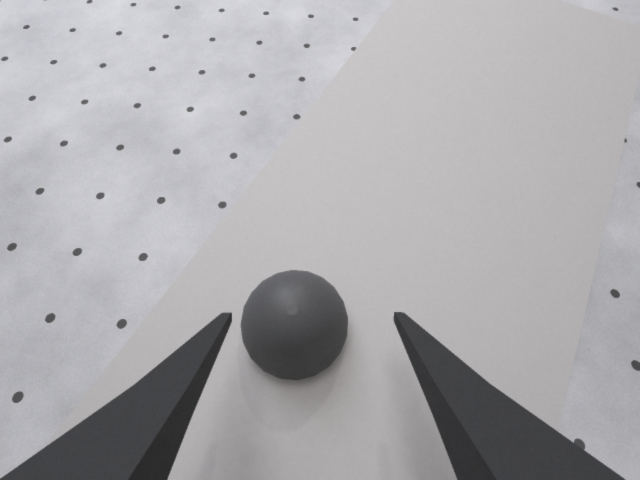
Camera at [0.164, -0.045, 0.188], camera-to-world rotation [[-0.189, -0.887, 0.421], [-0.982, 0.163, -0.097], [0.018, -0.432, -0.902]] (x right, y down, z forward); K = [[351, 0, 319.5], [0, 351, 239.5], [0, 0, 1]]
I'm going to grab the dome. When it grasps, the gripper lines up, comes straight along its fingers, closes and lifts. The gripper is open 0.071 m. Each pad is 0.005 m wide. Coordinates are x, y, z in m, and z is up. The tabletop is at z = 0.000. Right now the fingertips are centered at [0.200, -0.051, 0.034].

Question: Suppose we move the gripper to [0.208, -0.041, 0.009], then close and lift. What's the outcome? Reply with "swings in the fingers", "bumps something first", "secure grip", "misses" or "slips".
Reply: secure grip

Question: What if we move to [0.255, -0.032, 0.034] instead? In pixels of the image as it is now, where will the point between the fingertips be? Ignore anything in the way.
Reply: [255, 216]

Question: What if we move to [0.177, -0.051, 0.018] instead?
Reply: [322, 374]

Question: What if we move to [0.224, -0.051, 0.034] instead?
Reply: [304, 266]

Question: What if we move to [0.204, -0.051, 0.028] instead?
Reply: [311, 311]

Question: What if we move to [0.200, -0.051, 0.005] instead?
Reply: [313, 329]

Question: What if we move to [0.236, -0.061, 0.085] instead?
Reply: [321, 177]
